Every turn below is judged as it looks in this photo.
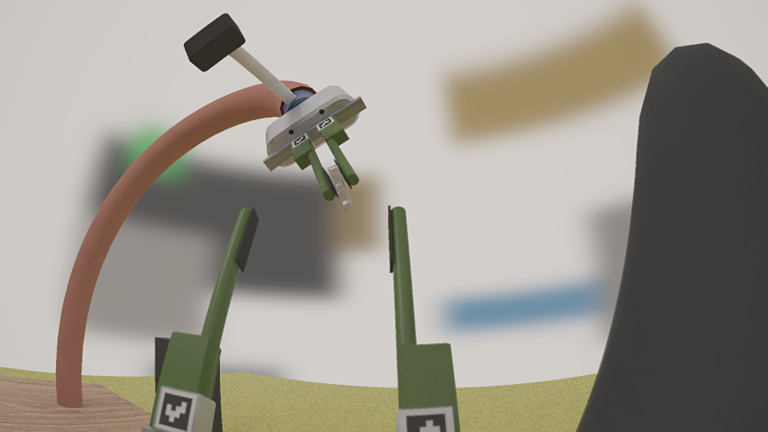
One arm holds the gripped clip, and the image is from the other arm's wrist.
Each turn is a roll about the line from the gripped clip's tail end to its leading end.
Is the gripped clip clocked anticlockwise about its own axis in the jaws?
No
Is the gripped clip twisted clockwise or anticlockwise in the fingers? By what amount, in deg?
Clockwise, 12 degrees
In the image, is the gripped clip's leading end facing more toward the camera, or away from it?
Toward
